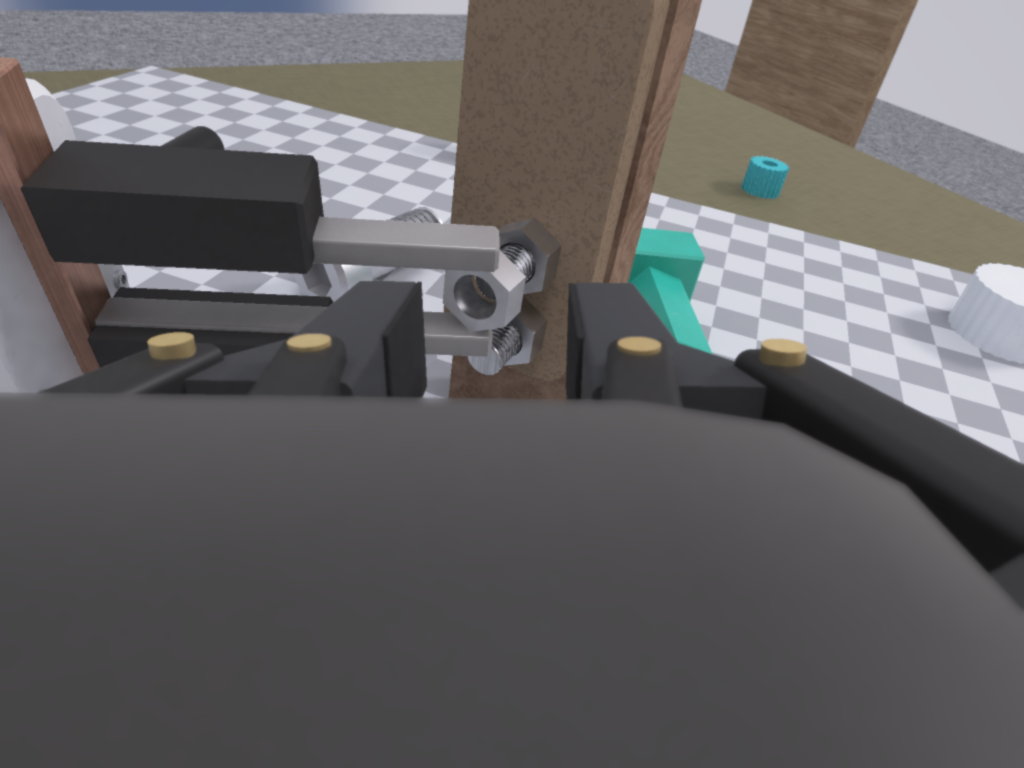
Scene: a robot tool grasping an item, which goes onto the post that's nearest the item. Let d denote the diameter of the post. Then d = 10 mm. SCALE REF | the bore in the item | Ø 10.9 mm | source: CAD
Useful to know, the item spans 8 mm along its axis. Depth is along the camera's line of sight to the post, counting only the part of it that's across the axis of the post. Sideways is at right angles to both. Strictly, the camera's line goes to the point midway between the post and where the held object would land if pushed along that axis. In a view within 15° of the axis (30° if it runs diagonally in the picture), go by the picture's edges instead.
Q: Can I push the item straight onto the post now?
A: Yes. It's lined up and straight, so push it straight on.
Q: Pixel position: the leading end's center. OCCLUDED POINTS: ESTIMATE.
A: (492, 282)
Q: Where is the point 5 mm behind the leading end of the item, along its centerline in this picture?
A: (482, 291)
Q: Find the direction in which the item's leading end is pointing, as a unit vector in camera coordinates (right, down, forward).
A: [0.45, -0.51, 0.74]
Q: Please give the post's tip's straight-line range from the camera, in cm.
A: 16.5 cm
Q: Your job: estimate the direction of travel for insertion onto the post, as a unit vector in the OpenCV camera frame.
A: [0.45, -0.51, 0.74]
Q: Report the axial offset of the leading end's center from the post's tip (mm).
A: 0.1
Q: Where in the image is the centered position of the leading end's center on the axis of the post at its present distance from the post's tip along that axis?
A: (492, 282)
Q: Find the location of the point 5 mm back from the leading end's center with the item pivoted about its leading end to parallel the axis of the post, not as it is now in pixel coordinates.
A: (482, 291)
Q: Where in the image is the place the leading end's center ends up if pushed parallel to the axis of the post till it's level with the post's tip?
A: (493, 282)
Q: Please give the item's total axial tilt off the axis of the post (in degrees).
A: 0
